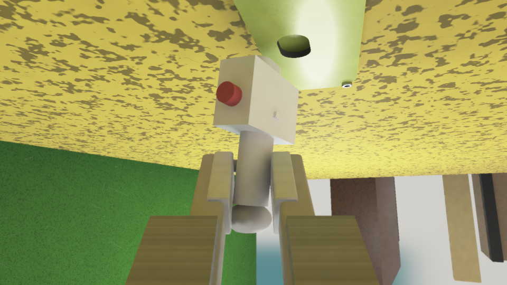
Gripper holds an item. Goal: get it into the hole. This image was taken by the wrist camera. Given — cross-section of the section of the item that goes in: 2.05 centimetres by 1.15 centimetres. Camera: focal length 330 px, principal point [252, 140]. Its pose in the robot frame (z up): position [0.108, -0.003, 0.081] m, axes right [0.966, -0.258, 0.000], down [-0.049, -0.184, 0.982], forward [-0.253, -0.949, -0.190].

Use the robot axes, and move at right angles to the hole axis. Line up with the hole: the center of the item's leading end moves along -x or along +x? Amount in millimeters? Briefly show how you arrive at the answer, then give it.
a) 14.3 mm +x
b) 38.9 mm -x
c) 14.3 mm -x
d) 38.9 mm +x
Move right ≈ 13.9 mm, along [0.99, -0.17, 0.00]
Move to the far side ≈ -3.4 mm, along [-0.17, -0.99, 0.00]
x: 13.9 × 0.99 + -3.4 × -0.17 = 14.3 mm
=> a

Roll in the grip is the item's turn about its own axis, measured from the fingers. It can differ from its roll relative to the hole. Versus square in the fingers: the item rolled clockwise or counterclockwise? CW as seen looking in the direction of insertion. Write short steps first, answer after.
Across its tip, its midline runs from [254, 65] to [274, 62]
Square in the fingers, that would run from [253, 62] to [276, 64]
So it's rolled about 30° counterclockwise
=> Counterclockwise

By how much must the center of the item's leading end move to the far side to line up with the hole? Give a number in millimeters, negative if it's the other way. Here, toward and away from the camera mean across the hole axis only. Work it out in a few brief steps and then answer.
Tip at [264, 63], hole at [294, 47]
Gap along the axis ≈ 6.2 mm
Pushed straight in, it lands at [264, 51]
Its miss has a component of 3.3 px to the far side
Scale that way ≈ 0.98 px/mm
Offset = 3.3 / 0.98 = 3.4 mm
=> -3.4

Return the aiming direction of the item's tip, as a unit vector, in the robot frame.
[0.10, 0.01, -0.99]

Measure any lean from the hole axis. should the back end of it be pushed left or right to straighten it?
right

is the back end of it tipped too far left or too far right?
left

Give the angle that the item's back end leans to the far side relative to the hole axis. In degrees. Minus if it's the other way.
+1

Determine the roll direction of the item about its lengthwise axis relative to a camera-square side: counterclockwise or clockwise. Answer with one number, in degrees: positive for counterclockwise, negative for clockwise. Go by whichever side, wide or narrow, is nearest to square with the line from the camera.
+30

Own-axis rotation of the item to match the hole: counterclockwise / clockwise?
Clockwise

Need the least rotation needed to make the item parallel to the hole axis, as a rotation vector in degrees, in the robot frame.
[0, 6, 0]
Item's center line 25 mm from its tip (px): [259, 115]
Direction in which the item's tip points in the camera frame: [0.10, -0.98, 0.16]
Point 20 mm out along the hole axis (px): [295, 88]
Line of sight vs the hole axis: 64 degrees
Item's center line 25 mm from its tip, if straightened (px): [265, 115]
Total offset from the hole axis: 14.3 mm
